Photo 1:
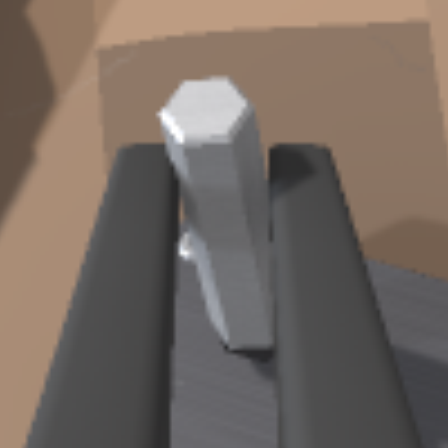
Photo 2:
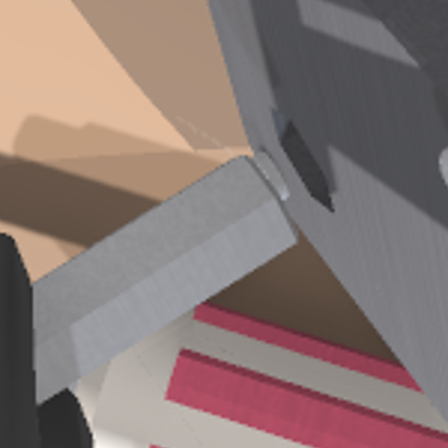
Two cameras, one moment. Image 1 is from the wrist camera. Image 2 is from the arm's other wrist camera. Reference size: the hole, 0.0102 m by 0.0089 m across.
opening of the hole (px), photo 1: (258, 325)
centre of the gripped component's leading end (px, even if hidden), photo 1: (251, 318)
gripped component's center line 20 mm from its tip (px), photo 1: (229, 217)
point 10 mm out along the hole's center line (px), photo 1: (252, 277)
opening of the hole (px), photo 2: (301, 159)
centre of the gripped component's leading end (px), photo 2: (270, 195)
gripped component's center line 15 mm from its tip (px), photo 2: (110, 295)
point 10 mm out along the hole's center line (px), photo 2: (194, 220)
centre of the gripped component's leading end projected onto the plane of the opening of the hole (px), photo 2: (312, 172)
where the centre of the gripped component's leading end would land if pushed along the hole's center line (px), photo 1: (253, 336)
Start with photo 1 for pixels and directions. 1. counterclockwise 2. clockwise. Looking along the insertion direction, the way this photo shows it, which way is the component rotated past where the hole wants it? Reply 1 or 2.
1
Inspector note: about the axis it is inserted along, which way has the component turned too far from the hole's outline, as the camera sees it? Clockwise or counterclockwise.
counterclockwise
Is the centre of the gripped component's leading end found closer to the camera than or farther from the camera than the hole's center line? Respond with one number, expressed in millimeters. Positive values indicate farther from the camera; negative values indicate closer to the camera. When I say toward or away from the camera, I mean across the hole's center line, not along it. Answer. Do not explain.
-1.4
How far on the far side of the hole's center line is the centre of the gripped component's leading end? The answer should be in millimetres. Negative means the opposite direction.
-1.4
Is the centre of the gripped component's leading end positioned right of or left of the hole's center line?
left
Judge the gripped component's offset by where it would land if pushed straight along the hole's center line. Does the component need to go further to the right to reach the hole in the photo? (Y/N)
Y
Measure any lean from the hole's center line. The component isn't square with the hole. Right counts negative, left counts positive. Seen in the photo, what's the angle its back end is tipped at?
3°
